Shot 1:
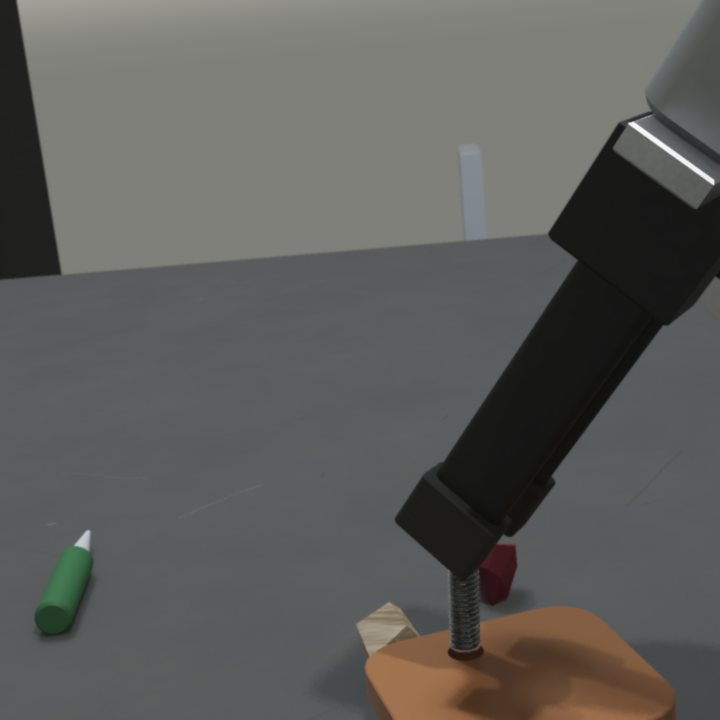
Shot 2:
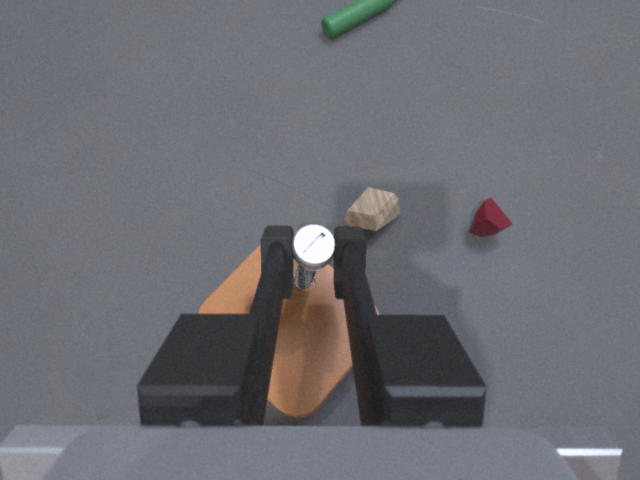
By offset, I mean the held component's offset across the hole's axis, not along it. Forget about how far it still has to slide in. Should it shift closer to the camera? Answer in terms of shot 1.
No
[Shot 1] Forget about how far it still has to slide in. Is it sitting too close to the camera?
Yes
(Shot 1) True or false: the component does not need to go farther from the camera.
False
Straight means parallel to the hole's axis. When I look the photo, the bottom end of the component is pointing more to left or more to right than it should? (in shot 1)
left
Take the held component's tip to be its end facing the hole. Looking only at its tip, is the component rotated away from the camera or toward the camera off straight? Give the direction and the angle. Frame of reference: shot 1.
Toward the camera, 5°
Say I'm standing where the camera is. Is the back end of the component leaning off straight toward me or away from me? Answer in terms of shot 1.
Away
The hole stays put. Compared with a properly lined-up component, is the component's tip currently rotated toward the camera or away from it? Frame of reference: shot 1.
The tip is rotated 5° toward the camera.
